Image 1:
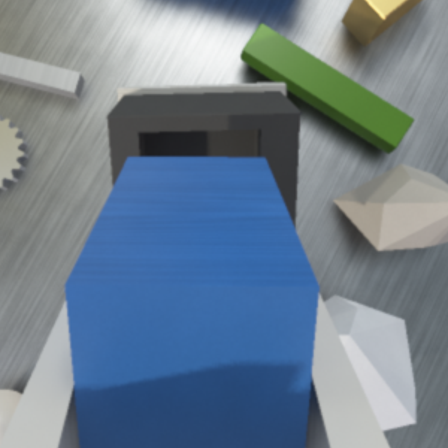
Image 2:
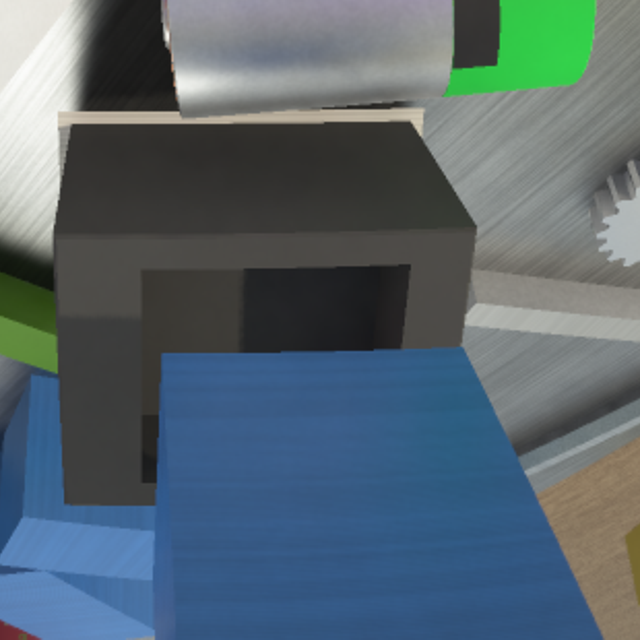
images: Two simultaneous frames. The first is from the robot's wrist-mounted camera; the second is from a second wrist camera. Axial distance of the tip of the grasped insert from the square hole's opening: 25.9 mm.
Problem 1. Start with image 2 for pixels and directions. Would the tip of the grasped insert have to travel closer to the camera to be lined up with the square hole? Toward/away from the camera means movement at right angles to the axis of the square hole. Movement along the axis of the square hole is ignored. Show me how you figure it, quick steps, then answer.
Image 2: tip at x=301, y=471, square hole at x=271, y=381
Image 1: tip at x=196, y=220, square hole at x=200, y=189
Let g be the gap along the axis, d the offset away from image 2's camera, and s the offset to the right in image 2
s ≈ 2.0 mm
In image 2 it looks 13.6 mm out along the axis: 0.57 g + 0.82 d - 0.01 s = 13.6
In image 1 it looks 9.7 mm out along the axis: 0.31 g - 0.93 d + 0.18 s = 9.7
Solving: g = 25.9 mm, d = -1.4 mm
So: no

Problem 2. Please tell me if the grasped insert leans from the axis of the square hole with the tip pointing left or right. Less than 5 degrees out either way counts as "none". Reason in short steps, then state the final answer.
Tip at x=301, y=471
20 mm back along its center line: x=322, y=566
If it were straight, that would be at x=320, y=567
The difference has a component of 2.2 px right
At about 7.98 px/mm, that's 2.2 / 7.98 = 0.3 mm
Its tail end leans asin(0.3 / 20) = 1° that way, so its tip points left
So: none

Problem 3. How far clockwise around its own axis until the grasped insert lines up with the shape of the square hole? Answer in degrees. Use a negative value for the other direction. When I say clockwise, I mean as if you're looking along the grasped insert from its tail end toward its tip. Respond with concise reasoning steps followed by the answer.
Across its tip, its midline runs from x=157, y=473 to x=440, y=465
Matched to the square hole, that would run from x=156, y=475 to x=441, y=462
So it's rolled about 1° clockwise
So: -1
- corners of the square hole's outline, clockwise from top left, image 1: x=138, y=132, x=261, y=129, x=258, y=242, x=145, y=244
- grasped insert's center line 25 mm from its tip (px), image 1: x=195, y=255
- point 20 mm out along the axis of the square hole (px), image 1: x=201, y=208
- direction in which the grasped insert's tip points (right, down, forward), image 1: [0.01, -0.35, 0.94]
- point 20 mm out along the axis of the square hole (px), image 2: x=284, y=456
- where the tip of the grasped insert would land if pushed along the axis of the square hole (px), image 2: x=282, y=372
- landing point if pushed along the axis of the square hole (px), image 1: x=196, y=193
